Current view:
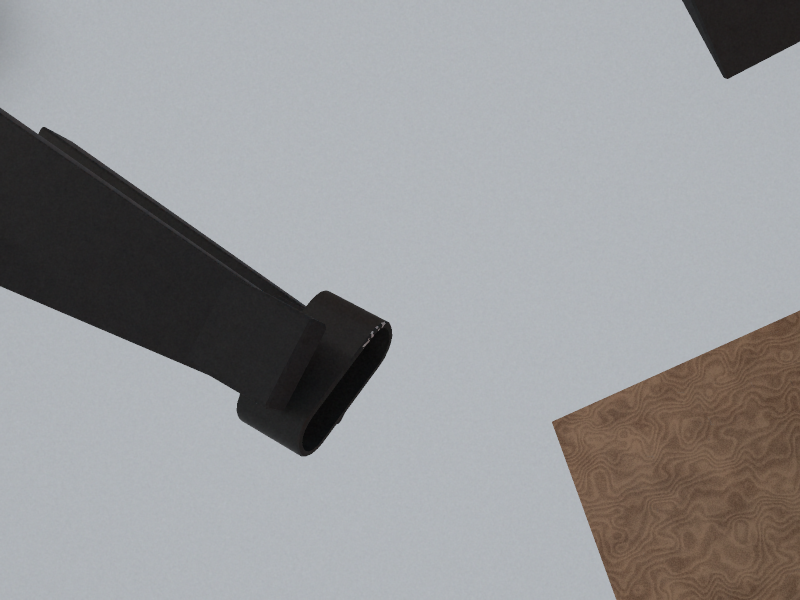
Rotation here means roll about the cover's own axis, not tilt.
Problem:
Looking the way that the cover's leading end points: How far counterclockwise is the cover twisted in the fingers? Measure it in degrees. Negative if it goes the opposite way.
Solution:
24

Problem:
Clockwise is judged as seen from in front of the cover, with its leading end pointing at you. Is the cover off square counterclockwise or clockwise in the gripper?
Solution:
Clockwise

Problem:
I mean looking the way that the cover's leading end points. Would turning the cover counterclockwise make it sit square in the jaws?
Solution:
No

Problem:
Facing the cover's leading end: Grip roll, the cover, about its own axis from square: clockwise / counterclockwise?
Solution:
Clockwise
